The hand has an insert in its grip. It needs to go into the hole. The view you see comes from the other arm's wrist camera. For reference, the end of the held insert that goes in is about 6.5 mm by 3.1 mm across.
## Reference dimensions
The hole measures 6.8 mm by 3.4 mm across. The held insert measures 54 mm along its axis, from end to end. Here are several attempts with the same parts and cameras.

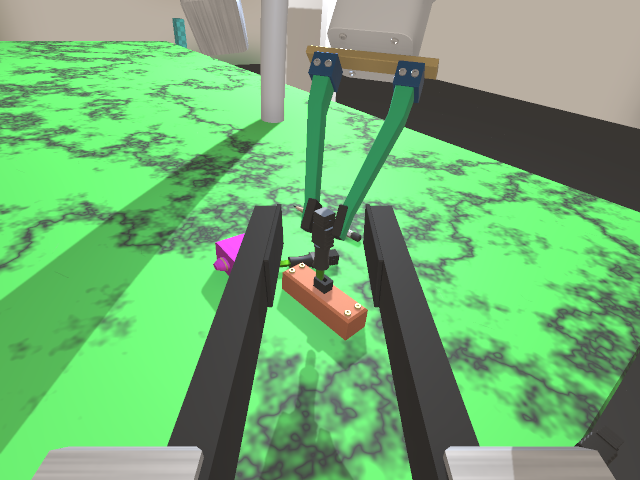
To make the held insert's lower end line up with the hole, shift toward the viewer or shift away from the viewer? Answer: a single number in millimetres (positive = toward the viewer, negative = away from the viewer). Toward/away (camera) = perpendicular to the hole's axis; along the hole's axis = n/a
-3.1

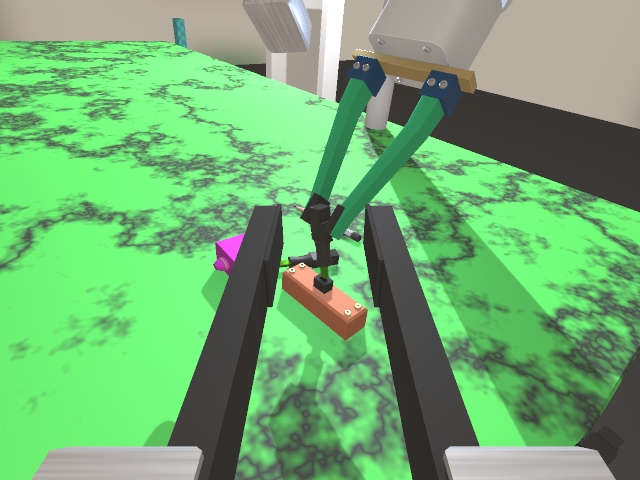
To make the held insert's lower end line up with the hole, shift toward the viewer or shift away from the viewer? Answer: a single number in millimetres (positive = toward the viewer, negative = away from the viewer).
+1.1

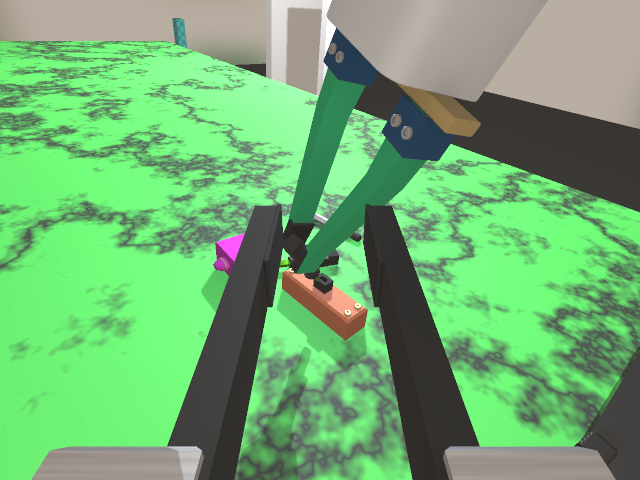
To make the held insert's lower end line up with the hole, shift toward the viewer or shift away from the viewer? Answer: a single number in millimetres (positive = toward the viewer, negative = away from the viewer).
-1.9
